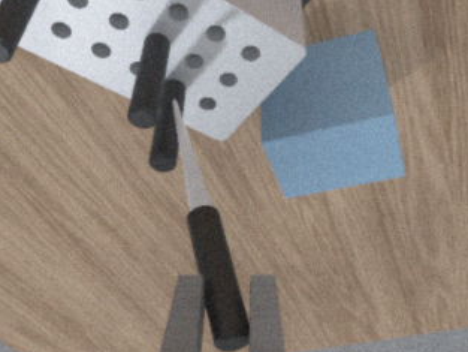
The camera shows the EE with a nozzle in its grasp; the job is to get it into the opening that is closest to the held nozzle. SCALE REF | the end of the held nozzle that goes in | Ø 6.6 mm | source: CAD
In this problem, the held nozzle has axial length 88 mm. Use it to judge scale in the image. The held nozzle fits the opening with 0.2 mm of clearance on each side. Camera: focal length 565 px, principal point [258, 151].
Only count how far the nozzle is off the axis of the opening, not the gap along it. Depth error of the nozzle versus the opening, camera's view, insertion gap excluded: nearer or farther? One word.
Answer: farther
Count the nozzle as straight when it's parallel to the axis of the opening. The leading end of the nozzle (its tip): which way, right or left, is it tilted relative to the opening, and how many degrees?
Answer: Left, 15°
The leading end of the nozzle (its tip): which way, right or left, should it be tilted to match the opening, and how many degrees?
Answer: Right, 15°
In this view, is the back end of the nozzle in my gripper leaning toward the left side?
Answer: No
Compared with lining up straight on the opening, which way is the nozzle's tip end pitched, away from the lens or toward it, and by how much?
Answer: Away from the lens, 3°
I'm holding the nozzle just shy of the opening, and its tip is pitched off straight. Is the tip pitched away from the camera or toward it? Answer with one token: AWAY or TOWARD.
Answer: AWAY
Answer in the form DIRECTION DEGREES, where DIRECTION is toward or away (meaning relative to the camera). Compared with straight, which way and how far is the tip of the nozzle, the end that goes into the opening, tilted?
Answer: away 3
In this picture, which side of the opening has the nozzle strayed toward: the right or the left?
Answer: It has strayed toward the left.
